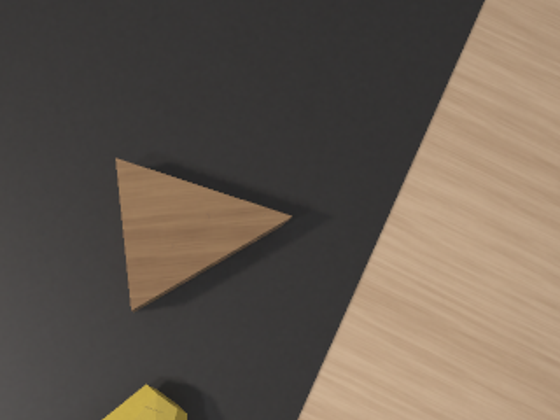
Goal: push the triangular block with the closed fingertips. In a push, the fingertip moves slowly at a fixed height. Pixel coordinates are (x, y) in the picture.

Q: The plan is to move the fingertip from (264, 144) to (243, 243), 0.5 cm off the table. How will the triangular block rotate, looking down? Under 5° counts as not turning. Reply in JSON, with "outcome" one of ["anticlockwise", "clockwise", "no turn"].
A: {"outcome": "clockwise"}
